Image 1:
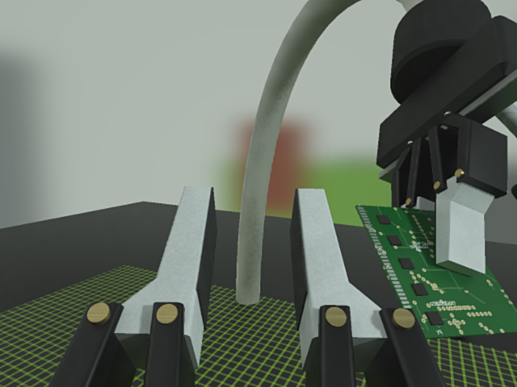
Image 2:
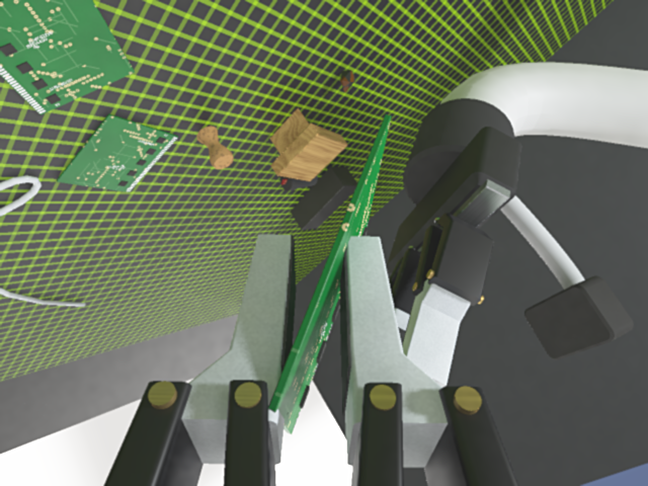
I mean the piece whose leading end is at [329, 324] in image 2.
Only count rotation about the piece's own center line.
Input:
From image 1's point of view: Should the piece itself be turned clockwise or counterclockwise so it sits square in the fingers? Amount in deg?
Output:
19 deg clockwise
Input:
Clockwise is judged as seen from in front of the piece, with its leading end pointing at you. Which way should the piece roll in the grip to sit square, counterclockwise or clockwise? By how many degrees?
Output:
19 deg clockwise
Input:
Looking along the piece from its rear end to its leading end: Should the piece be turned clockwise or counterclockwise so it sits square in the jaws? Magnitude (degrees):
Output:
19 deg counterclockwise
